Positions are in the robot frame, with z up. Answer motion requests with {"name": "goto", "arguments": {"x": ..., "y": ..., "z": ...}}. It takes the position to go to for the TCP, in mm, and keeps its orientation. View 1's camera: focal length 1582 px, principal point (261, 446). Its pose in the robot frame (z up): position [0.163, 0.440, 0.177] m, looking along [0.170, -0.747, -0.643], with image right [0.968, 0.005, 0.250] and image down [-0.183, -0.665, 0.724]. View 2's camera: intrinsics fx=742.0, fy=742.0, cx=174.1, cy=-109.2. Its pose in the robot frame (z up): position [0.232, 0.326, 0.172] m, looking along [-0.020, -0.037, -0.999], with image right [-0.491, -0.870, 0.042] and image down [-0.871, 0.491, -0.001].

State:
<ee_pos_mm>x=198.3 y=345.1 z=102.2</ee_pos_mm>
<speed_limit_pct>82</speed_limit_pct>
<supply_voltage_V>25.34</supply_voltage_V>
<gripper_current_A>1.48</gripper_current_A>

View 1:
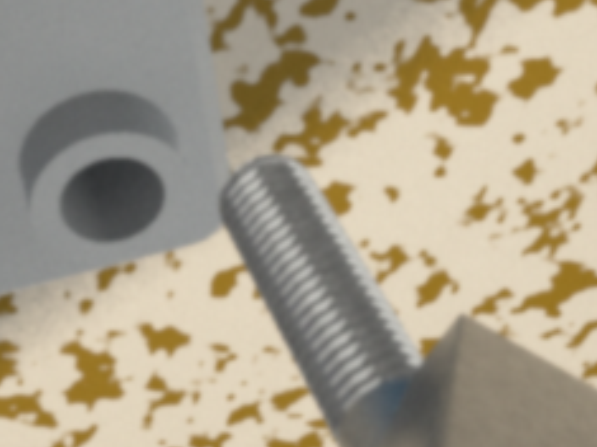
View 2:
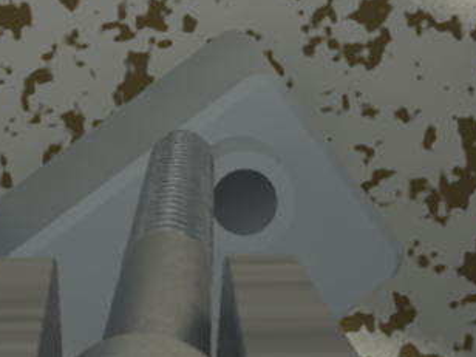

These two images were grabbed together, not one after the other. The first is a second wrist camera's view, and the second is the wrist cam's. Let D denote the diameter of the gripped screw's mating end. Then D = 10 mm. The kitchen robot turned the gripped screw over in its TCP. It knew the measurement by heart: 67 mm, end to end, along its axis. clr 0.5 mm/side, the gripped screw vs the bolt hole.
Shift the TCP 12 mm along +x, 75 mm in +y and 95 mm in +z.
{"name": "goto", "arguments": {"x": 210.3, "y": 420.1, "z": 197.2}}
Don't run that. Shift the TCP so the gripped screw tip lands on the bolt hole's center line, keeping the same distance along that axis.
{"name": "goto", "arguments": {"x": 184.4, "y": 340.7, "z": 102.2}}
